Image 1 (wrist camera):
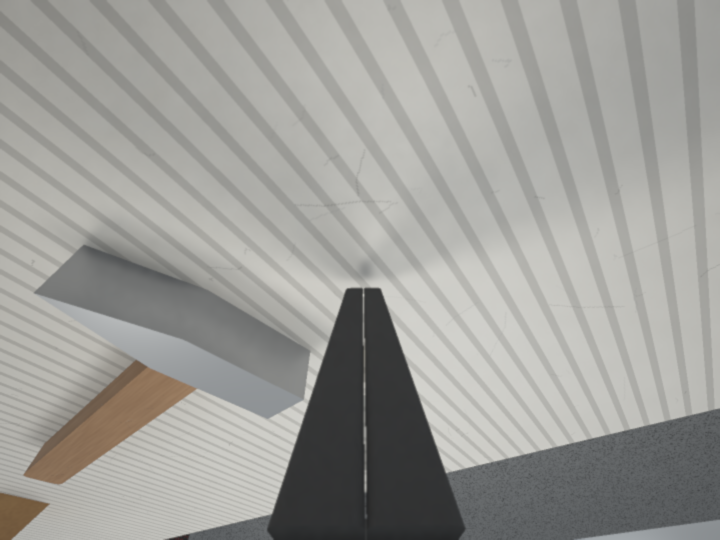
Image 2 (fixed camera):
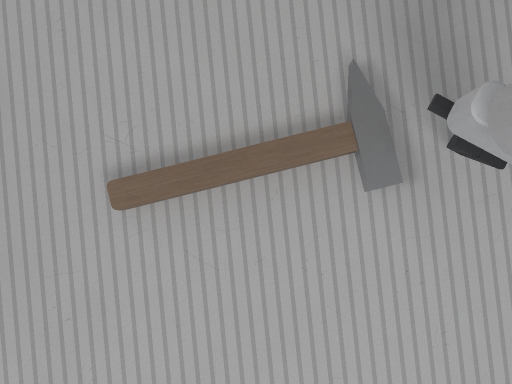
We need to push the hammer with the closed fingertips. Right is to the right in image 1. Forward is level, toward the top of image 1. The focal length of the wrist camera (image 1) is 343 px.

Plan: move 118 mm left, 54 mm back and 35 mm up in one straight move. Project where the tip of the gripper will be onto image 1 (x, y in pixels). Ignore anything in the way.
[71, 449]

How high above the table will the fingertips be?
42 mm

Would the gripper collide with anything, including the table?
Yes.

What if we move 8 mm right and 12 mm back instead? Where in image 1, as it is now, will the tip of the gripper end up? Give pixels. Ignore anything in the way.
[383, 313]
